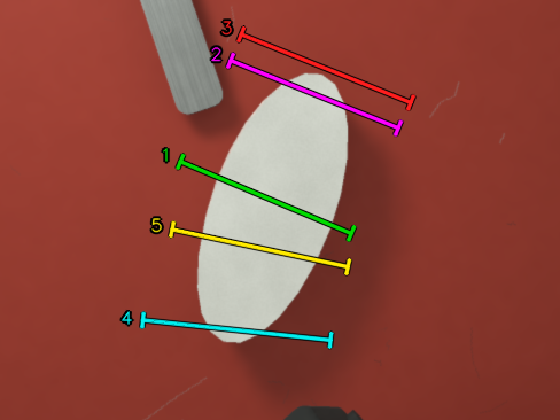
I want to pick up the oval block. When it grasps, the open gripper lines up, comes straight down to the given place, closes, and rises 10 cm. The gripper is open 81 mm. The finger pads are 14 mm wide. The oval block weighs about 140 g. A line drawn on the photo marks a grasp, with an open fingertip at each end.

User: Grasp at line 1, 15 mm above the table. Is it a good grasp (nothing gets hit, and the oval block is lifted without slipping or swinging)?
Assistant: Yes
